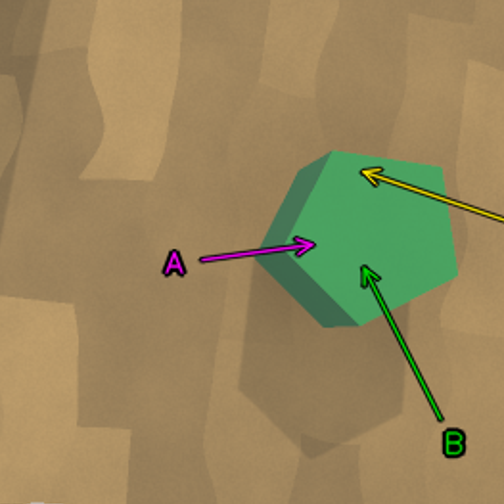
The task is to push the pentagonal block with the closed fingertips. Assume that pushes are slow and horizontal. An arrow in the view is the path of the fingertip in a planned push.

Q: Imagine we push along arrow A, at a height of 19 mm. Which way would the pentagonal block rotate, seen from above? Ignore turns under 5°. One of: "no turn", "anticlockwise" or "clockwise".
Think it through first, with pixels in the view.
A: The push goes from (201, 260) to (312, 244).
In the view, it goes mostly right.
The center of mass is at (354, 239). Projected to the push's height, it's at (365, 236).
The push's line passes through the center of mass.
Pushing right, through the center of mass, slides it with almost no turn.
Answer: no turn
